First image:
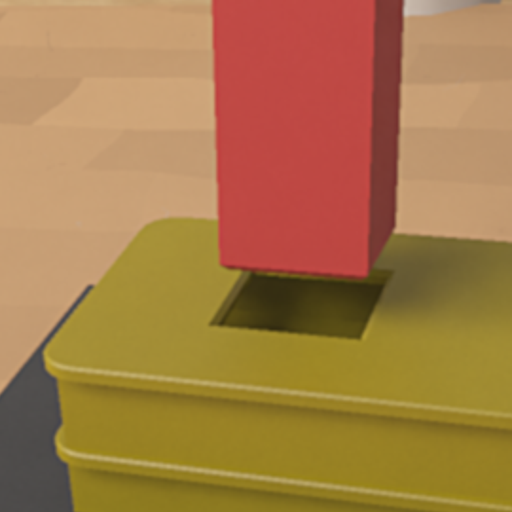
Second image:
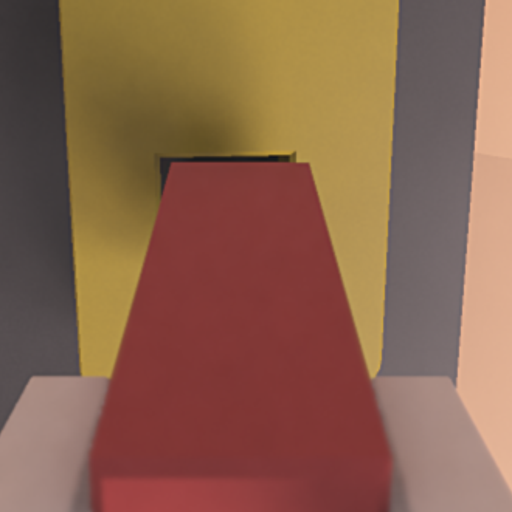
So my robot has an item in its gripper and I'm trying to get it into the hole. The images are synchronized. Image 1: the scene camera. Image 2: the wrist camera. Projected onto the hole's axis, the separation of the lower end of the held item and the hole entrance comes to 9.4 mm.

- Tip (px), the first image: (310, 252)
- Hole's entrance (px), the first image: (304, 297)
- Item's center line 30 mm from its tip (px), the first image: (311, 68)
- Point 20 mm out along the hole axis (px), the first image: (302, 187)
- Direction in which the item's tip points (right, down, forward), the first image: [0.03, 0.86, 0.51]
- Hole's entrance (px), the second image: (226, 219)
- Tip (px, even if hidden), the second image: (240, 226)
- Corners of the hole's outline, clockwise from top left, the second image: (159, 158), (290, 155), (288, 278), (163, 282)
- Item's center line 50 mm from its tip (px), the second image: (240, 338)
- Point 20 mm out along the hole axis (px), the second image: (234, 253)
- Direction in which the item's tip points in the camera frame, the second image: [0.00, -0.31, 0.95]
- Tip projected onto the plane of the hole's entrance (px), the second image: (236, 211)
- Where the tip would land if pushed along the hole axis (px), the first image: (310, 302)

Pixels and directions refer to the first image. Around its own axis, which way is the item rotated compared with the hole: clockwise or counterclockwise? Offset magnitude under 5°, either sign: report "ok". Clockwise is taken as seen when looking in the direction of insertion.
ok

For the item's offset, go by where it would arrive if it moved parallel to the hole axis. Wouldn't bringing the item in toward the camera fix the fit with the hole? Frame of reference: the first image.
No

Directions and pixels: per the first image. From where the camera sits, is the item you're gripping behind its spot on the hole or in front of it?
In front

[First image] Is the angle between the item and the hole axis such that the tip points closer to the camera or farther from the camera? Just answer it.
Closer

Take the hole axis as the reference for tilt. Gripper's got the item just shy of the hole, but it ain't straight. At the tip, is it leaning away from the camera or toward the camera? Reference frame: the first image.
Toward
